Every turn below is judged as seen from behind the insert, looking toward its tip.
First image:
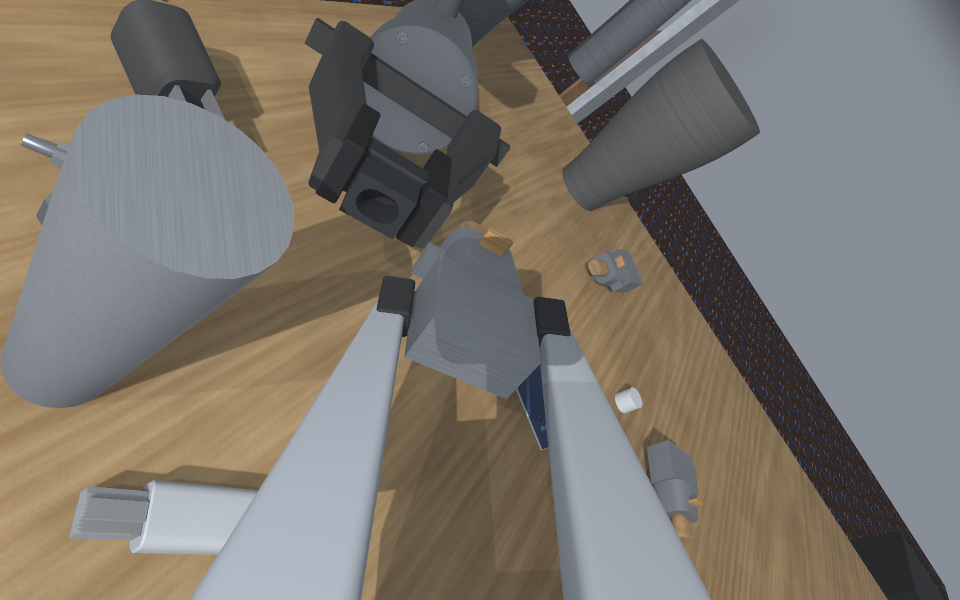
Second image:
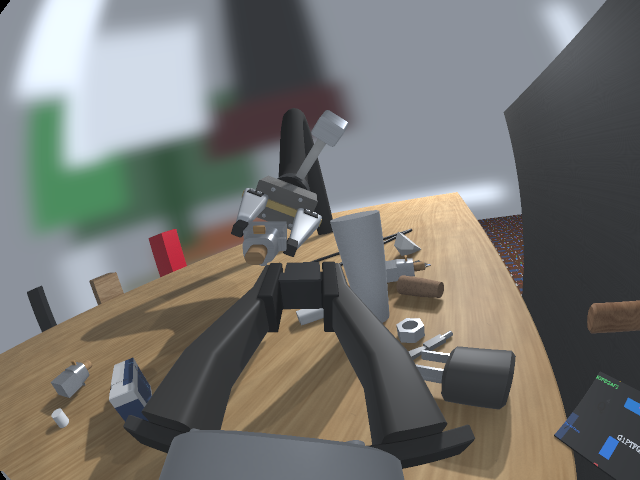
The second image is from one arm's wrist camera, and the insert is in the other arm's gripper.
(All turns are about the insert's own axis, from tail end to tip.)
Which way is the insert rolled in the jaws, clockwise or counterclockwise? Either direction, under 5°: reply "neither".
Clockwise
